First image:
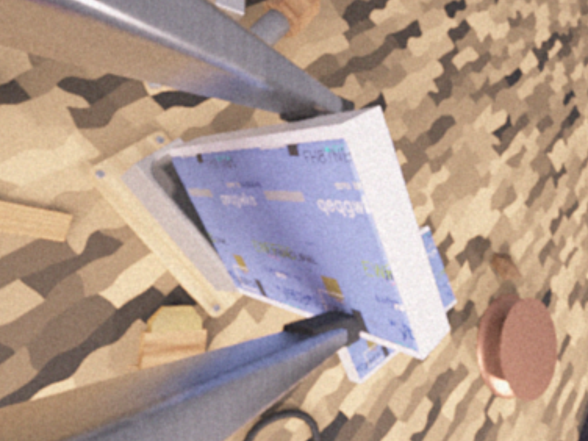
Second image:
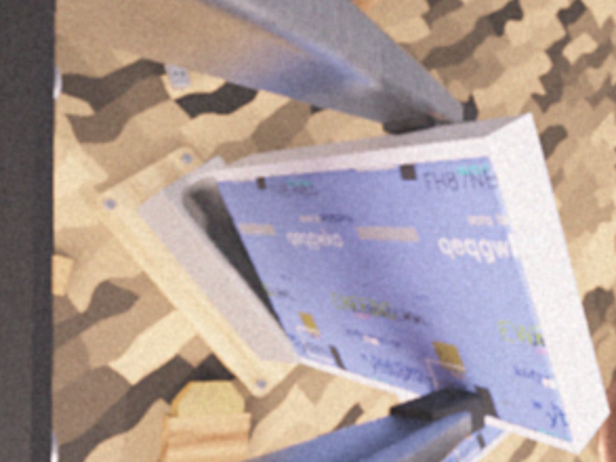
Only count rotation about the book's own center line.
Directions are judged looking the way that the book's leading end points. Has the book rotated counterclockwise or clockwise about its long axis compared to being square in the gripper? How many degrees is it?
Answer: Counterclockwise, 27.7°
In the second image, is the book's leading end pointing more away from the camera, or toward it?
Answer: Away
